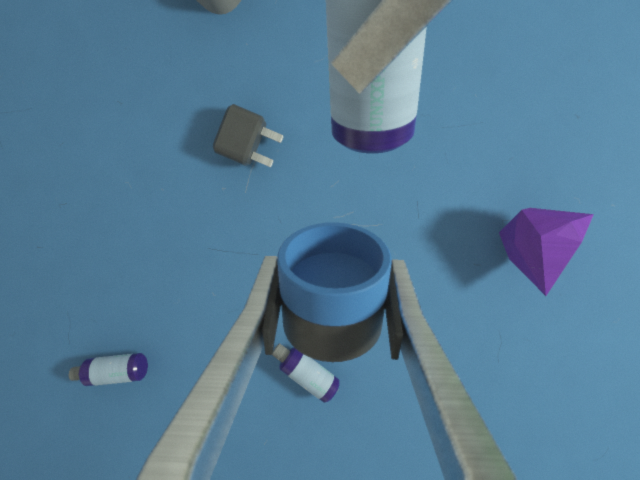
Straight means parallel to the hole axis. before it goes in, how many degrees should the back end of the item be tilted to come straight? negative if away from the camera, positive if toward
-6°
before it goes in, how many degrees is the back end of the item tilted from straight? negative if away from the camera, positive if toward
+6°
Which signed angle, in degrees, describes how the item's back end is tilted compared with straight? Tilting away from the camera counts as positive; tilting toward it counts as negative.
-6°
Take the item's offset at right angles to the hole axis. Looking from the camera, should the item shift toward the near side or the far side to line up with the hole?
Near side
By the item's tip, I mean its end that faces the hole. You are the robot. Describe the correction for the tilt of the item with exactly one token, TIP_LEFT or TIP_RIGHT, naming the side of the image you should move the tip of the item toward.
TIP_LEFT
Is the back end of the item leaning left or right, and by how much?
Left, 3°
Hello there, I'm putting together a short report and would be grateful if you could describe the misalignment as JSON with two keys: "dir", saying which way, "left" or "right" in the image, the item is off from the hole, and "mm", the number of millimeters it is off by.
{"dir": "right", "mm": 8.7}
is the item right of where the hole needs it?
yes
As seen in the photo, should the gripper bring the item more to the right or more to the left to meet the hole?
It should bring it more to the left.
